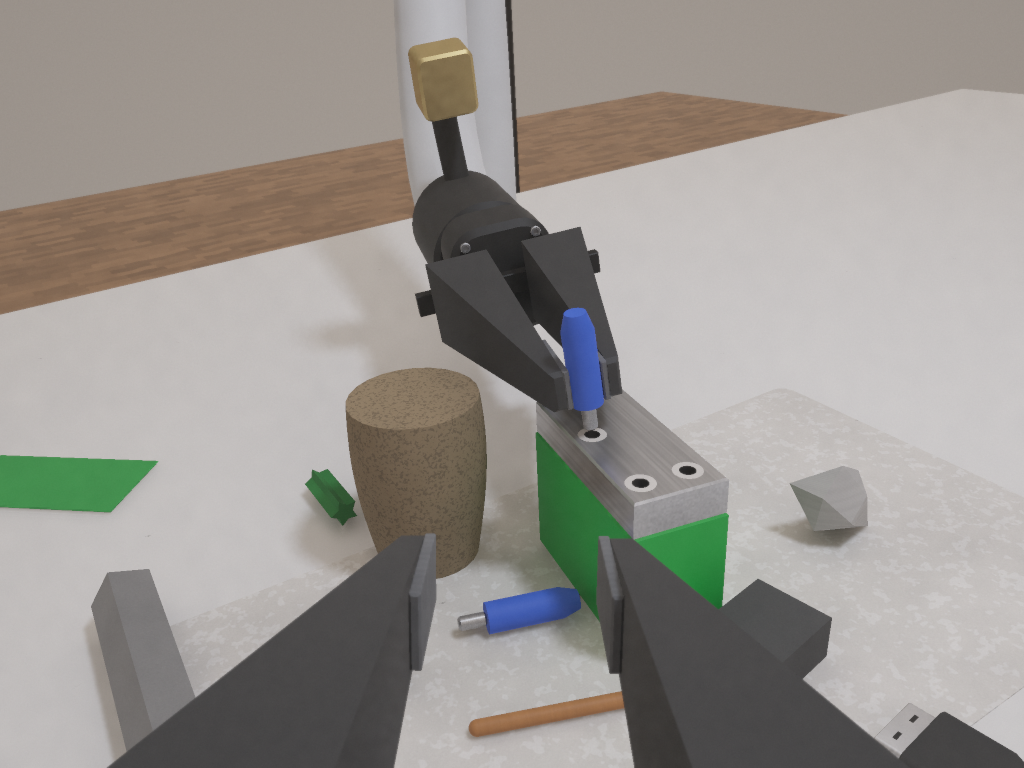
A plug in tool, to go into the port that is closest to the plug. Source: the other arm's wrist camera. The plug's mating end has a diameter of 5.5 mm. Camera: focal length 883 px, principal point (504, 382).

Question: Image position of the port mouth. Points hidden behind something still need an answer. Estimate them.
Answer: (592, 434)
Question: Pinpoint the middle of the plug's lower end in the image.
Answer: (591, 427)
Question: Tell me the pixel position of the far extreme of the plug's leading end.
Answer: (591, 425)
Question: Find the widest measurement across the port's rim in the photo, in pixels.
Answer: 16
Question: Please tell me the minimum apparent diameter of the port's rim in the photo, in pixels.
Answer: 8
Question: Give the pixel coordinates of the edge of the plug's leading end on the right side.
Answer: (596, 427)
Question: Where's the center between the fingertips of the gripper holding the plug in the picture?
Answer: (587, 385)
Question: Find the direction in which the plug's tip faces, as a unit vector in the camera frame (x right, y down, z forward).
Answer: [0.16, 0.87, 0.46]
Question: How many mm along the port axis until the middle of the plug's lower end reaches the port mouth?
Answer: 2 mm
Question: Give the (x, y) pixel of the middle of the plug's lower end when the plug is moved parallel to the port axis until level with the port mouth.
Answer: (591, 433)
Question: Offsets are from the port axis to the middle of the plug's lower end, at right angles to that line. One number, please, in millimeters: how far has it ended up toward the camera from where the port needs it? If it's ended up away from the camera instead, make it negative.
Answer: -1 mm
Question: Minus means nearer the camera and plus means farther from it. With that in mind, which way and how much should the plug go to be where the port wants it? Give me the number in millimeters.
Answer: -1 mm
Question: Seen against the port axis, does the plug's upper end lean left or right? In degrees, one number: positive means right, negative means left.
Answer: -6
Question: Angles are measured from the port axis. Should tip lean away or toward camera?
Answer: toward
